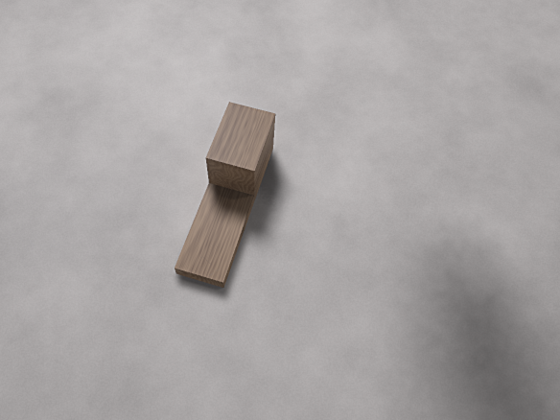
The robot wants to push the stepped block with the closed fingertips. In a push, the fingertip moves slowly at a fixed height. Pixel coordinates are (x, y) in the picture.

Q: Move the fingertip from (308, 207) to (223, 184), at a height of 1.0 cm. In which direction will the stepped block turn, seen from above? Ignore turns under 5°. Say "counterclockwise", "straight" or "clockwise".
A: clockwise
